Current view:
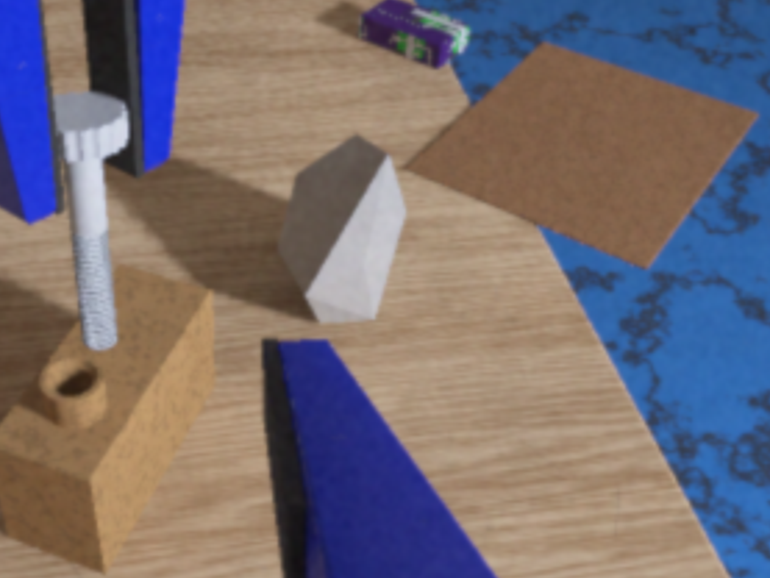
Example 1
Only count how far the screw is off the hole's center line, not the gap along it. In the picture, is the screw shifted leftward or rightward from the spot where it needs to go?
It's shifted rightward.

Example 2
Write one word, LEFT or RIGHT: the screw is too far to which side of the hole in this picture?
RIGHT

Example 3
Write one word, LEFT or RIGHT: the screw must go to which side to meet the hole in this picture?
LEFT

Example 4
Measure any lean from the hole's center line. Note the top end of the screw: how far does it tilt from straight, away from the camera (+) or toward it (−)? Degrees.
9°

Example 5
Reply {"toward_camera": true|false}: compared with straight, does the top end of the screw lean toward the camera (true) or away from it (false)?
{"toward_camera": false}

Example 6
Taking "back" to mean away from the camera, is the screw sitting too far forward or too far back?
too far back

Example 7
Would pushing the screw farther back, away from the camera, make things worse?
Yes
